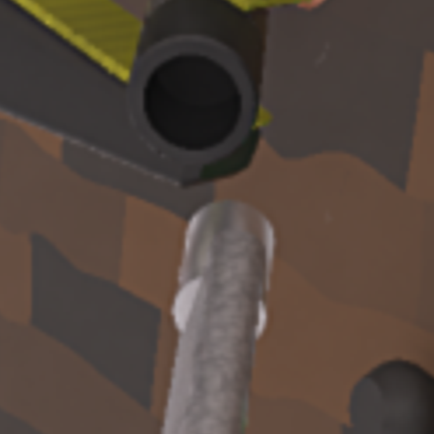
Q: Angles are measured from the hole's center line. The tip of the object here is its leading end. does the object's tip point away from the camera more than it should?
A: no

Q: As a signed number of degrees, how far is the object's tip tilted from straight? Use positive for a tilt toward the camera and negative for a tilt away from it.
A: +5°

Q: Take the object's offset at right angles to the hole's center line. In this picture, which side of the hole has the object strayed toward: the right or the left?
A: It has strayed toward the right.

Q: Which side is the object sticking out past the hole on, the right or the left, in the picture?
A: right

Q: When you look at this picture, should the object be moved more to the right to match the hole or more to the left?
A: left

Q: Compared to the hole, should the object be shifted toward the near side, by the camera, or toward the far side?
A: Toward the near side, 12.5 mm.

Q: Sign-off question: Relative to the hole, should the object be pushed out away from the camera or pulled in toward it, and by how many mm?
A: In toward the camera, 12.5 mm
